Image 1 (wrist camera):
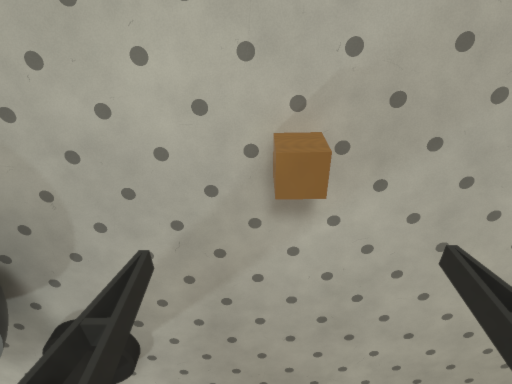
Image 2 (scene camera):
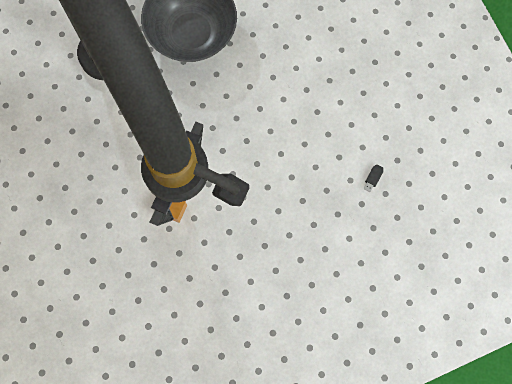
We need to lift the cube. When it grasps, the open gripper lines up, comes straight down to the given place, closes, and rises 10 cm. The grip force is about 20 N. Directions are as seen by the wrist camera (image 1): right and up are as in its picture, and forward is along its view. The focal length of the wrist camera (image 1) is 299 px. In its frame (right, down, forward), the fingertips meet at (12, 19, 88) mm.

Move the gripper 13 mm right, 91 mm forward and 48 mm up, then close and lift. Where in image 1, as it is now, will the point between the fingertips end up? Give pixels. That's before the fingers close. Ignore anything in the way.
(298, 143)

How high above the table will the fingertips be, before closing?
16 mm

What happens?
It's held firmly, and lifts cleanly.

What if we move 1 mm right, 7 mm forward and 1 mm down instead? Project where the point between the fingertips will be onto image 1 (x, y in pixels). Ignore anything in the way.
(294, 254)

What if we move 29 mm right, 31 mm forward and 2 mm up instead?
(358, 233)

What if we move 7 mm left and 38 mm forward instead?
(267, 237)

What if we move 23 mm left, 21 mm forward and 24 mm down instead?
(223, 311)

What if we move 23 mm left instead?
(216, 257)

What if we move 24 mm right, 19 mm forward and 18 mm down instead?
(356, 295)
